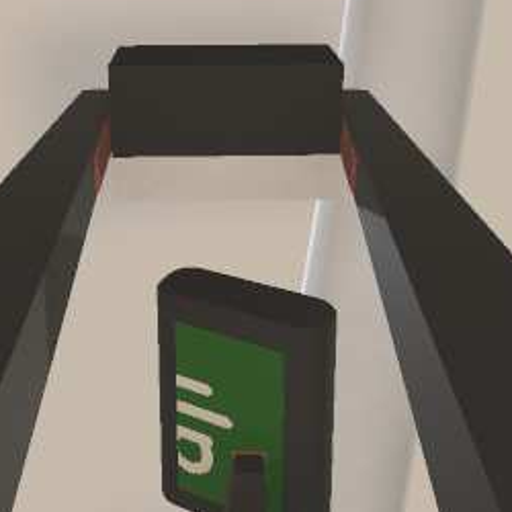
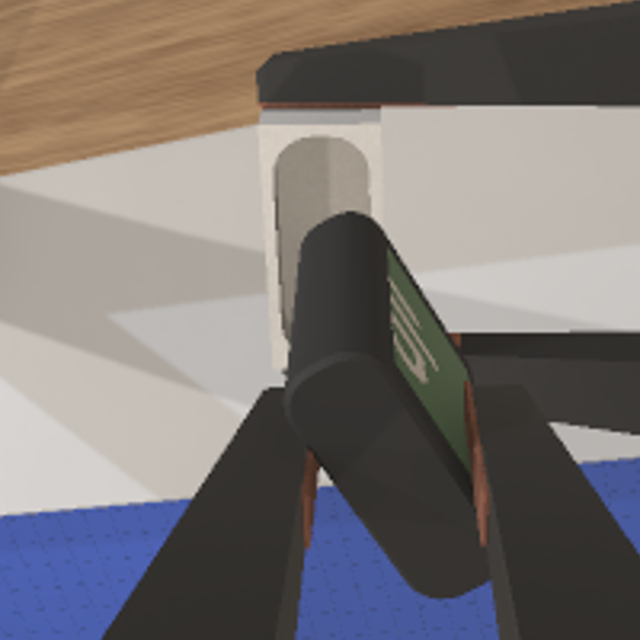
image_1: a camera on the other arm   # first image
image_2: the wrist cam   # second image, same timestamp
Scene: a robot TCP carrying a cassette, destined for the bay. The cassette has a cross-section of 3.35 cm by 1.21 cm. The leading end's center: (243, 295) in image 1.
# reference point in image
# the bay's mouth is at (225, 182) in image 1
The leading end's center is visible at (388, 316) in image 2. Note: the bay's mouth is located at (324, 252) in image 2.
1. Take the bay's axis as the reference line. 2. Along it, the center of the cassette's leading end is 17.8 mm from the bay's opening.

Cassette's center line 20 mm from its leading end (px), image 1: (243, 394)
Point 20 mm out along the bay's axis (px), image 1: (225, 282)
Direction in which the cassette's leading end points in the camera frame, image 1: [0.00, -0.97, -0.23]
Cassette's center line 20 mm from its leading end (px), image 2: (392, 381)
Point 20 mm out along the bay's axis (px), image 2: (321, 304)
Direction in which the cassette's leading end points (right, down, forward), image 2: [-0.04, -0.45, 0.89]
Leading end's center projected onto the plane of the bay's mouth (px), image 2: (385, 269)
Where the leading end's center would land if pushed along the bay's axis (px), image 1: (244, 201)

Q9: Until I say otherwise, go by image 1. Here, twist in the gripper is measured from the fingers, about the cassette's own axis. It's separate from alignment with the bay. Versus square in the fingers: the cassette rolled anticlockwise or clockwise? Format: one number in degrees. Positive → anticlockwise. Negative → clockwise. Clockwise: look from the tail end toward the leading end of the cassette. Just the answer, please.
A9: 30

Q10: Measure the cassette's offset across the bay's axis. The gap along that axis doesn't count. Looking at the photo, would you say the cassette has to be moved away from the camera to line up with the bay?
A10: Yes

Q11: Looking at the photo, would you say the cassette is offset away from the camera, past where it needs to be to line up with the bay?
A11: No

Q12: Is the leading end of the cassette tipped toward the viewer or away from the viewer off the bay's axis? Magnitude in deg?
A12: 0°

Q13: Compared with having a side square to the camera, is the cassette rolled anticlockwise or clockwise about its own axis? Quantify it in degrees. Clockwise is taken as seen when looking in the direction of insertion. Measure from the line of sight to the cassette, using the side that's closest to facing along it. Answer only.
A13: 27° anticlockwise

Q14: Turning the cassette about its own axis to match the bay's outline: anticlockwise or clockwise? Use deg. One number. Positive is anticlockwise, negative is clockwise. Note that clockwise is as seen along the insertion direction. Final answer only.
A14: -30
